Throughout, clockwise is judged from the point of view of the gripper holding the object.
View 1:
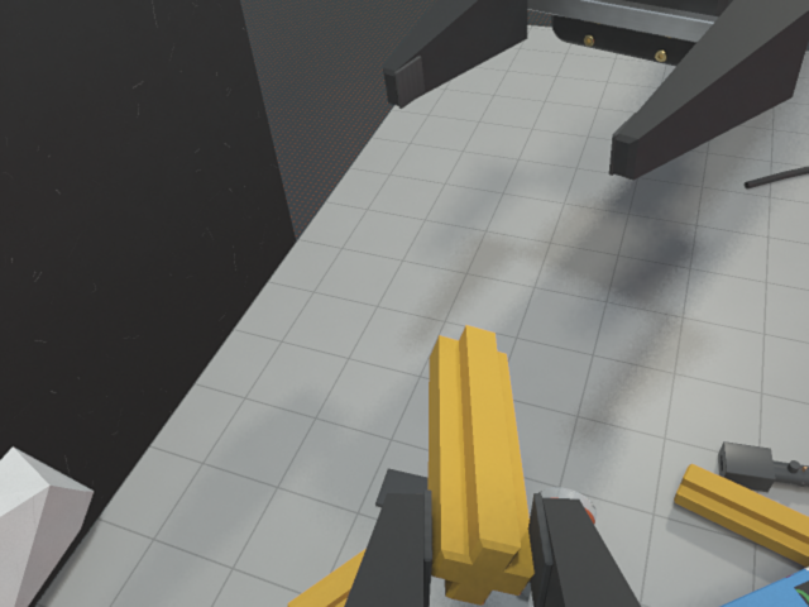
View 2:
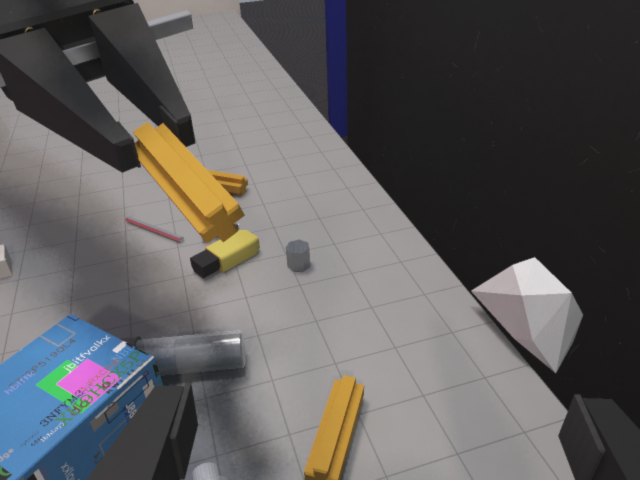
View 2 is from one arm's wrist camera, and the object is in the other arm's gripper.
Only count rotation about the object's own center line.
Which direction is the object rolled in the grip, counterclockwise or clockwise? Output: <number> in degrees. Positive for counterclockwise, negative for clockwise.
-17
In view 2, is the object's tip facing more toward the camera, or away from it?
toward
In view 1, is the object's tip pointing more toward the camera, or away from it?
away
